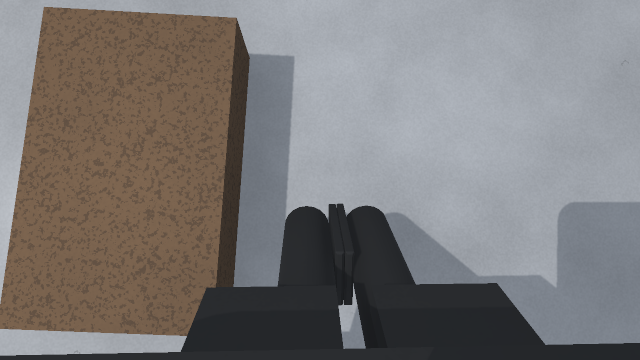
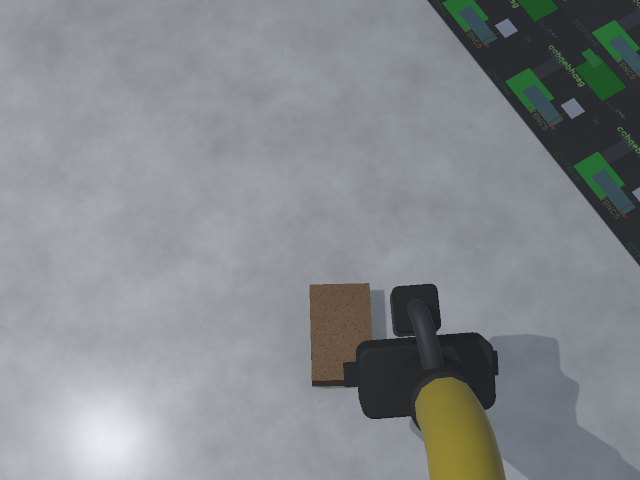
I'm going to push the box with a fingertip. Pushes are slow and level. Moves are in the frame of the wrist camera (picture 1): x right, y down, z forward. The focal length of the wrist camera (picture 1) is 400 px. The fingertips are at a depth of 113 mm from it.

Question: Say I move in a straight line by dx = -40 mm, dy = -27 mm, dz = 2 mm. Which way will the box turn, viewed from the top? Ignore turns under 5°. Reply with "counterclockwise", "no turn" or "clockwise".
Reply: counterclockwise
